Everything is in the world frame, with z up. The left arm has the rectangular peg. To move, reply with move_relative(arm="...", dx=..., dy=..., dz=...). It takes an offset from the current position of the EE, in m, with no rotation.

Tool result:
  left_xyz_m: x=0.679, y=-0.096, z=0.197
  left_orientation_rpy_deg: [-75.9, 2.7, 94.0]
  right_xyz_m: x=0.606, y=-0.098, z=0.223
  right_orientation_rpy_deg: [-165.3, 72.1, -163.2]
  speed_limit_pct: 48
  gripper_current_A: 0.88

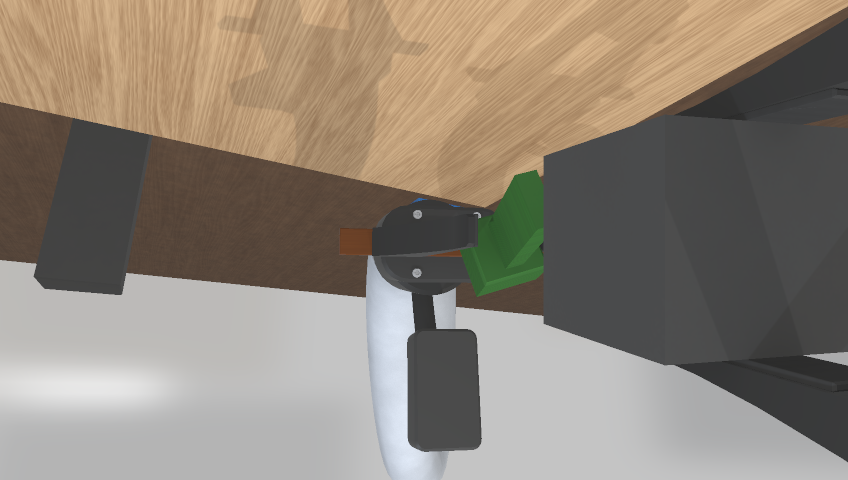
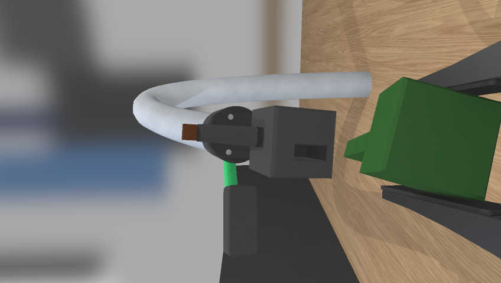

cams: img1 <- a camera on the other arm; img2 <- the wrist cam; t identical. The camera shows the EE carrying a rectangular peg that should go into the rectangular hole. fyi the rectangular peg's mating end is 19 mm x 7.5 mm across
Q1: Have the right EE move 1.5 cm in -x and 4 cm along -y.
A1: move_relative(arm="right", dx=-0.015, dy=-0.040, dz=0.000)
